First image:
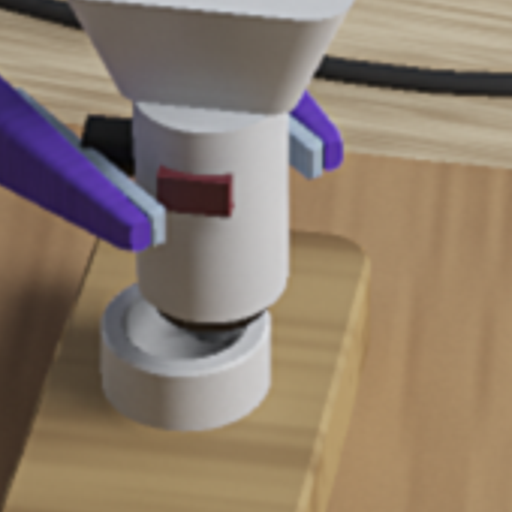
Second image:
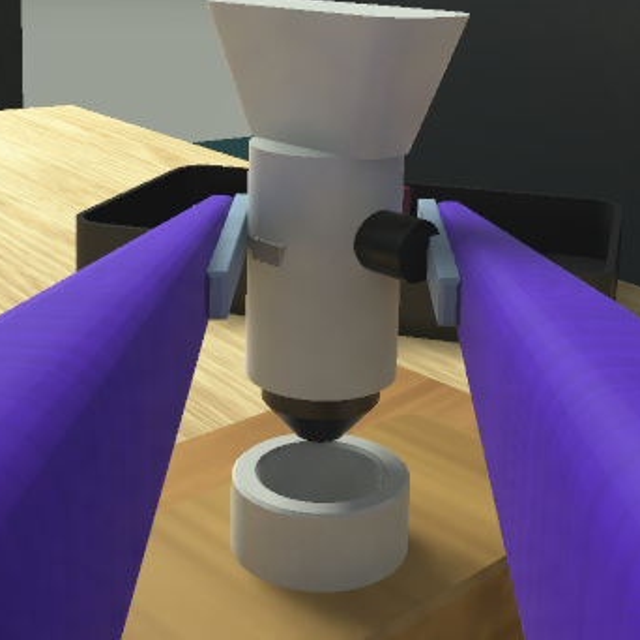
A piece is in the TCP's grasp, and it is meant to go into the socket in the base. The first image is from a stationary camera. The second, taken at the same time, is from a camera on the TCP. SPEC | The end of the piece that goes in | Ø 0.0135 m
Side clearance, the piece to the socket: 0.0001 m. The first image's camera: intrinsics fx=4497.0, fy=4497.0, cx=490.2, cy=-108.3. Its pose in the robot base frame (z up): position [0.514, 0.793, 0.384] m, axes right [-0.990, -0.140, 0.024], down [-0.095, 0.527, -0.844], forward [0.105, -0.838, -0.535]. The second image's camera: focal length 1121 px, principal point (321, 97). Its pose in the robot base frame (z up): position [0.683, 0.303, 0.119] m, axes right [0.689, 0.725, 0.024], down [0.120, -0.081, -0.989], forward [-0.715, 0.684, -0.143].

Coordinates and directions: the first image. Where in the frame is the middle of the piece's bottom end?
(212, 327)
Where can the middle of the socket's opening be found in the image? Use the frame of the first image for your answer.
(185, 320)
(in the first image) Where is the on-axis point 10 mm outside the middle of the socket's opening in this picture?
(184, 252)
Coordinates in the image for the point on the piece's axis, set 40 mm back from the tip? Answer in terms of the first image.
(209, 41)
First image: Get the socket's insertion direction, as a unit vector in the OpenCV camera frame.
[-0.02, 0.84, 0.54]
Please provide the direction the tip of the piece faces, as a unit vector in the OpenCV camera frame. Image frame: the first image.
[-0.02, 0.84, 0.54]
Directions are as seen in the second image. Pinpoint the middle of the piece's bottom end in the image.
(319, 431)
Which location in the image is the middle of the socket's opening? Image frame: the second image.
(321, 469)
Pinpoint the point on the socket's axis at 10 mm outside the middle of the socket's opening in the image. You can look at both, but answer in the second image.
(323, 383)
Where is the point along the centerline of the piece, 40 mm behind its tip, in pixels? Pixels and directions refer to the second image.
(328, 86)
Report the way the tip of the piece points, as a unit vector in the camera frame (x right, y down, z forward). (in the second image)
[-0.02, 0.99, 0.14]
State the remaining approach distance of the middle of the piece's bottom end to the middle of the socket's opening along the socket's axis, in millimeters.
2 mm
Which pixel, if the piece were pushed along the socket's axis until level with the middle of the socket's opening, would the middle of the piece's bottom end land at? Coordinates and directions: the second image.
(319, 448)
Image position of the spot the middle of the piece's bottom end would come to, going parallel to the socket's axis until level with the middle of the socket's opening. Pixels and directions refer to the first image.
(212, 342)
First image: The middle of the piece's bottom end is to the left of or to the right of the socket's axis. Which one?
Right
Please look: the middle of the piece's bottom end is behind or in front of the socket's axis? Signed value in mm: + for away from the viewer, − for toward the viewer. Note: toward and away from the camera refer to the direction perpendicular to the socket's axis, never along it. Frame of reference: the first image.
-4
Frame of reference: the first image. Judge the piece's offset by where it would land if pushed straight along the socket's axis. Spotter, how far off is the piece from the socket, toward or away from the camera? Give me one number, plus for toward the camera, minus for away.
+4 mm
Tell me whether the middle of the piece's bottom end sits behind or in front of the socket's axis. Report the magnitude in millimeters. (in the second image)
Behind, 5 mm
